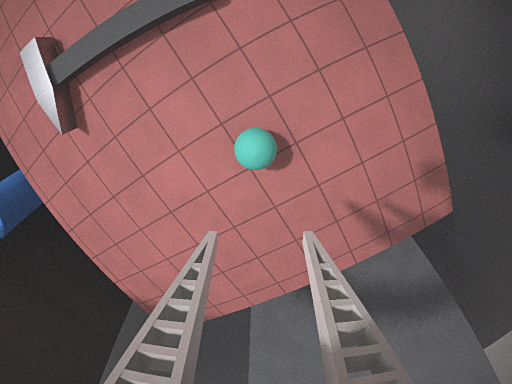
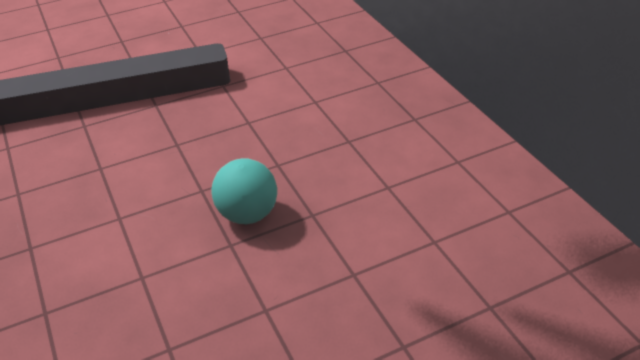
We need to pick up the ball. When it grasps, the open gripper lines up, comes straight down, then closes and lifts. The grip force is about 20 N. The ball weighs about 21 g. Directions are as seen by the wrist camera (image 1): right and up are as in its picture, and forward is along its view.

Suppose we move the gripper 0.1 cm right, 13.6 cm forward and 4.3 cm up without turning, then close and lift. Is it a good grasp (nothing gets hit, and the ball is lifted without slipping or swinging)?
No
